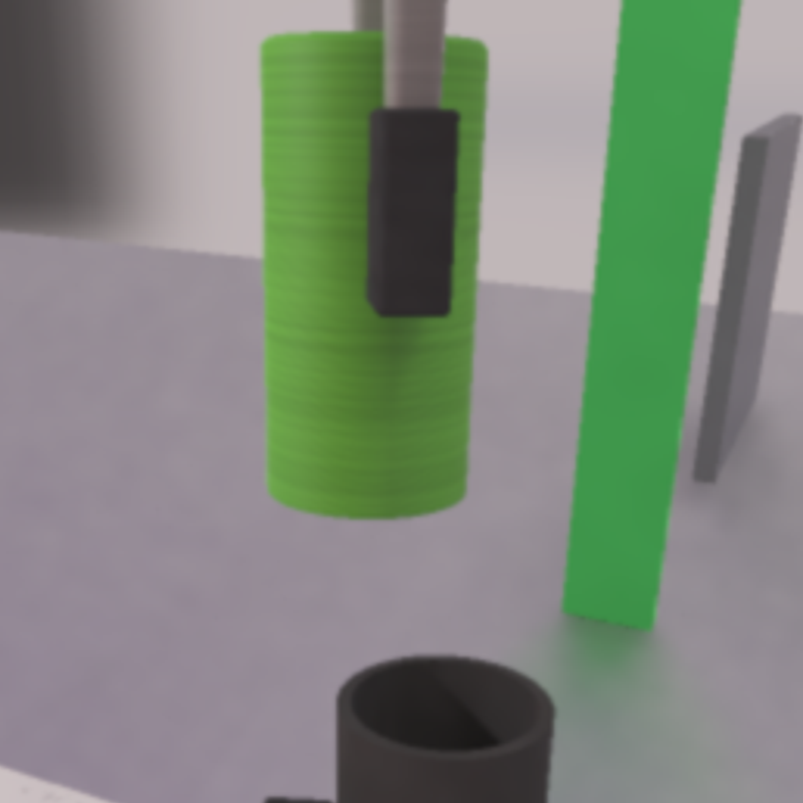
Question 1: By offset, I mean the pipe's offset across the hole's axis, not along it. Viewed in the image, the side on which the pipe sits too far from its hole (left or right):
Left
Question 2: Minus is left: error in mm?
-11 mm
